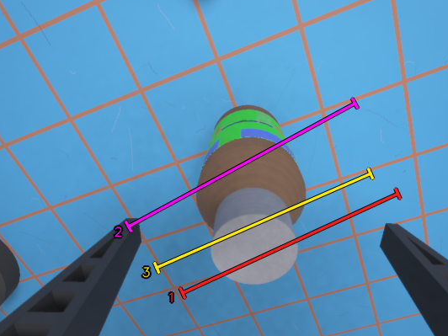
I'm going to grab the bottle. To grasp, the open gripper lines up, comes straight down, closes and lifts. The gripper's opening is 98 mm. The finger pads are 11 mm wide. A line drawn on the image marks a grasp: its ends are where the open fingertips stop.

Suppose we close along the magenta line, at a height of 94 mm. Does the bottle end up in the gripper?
No
